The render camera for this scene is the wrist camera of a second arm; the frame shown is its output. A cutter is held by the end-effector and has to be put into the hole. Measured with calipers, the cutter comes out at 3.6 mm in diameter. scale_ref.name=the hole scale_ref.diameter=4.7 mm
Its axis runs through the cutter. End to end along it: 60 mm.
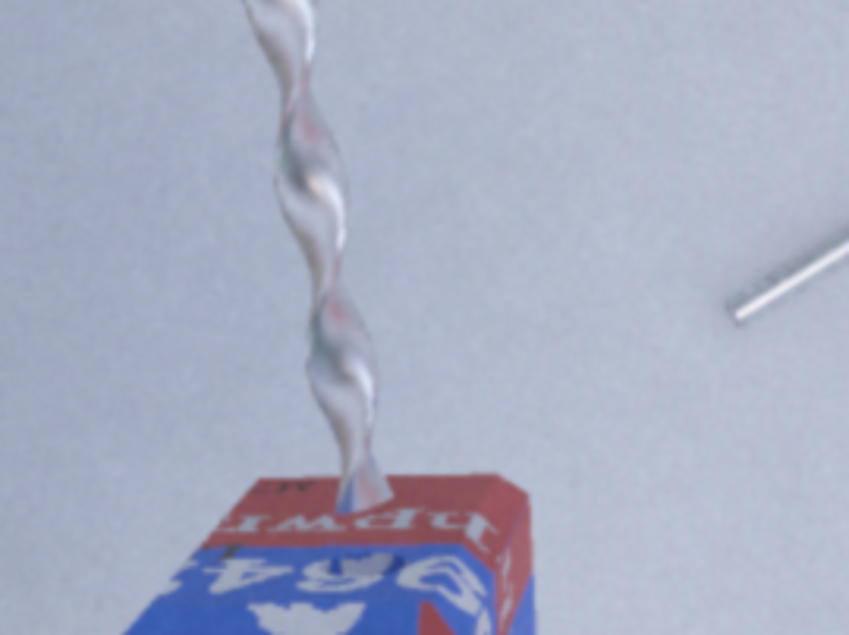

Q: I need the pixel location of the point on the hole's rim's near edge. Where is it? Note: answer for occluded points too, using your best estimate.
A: (364, 576)

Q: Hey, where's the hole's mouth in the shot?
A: (363, 565)

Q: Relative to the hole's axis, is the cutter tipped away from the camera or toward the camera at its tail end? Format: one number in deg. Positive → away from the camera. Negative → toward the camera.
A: -2.7

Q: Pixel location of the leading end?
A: (364, 504)

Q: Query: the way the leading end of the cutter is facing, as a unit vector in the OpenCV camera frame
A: [0.13, 0.91, 0.40]

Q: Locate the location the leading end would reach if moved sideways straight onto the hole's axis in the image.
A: (359, 496)

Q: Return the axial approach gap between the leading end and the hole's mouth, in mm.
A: 3.6 mm

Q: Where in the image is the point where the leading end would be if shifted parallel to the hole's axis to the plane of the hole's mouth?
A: (368, 573)

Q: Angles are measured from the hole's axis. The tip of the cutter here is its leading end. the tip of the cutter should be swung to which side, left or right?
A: left

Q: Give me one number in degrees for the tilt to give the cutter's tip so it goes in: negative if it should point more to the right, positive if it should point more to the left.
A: +5.3°

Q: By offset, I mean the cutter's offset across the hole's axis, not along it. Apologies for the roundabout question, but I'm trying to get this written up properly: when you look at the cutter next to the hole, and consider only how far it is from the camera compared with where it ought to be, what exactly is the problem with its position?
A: It's too close to the camera

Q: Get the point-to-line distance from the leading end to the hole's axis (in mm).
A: 1.7 mm
